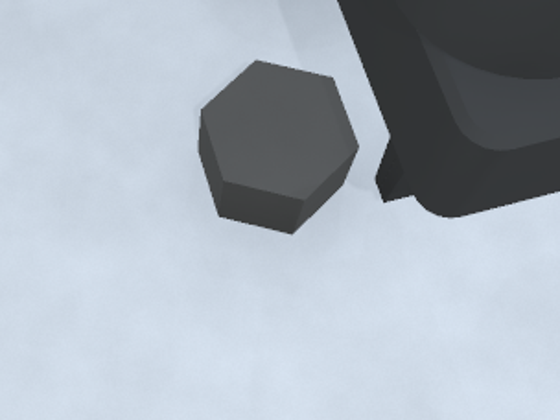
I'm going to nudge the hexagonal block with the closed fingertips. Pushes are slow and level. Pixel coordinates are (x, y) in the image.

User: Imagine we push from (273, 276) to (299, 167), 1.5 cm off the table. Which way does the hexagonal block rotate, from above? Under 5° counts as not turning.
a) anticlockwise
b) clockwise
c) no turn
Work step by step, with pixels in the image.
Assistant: In the image, it goes mostly up.
The center of mass is at (274, 148).
The push's line passes right of the center of mass.
Pushing up, right of the center of mass, turns it counterclockwise.
Answer: a
